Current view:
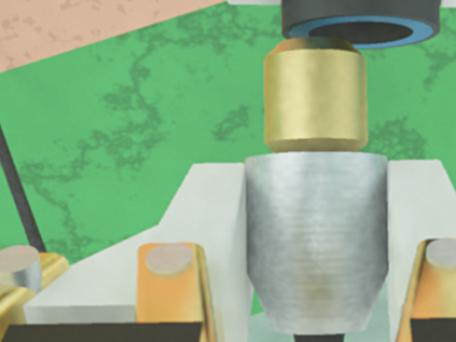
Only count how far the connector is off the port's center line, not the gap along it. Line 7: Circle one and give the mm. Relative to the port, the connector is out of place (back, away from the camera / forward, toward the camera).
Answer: Forward, toward the camera, 1.3 mm
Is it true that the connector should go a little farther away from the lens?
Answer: Yes
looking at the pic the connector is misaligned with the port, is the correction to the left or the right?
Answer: to the right
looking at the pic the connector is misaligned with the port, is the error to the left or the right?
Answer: to the left
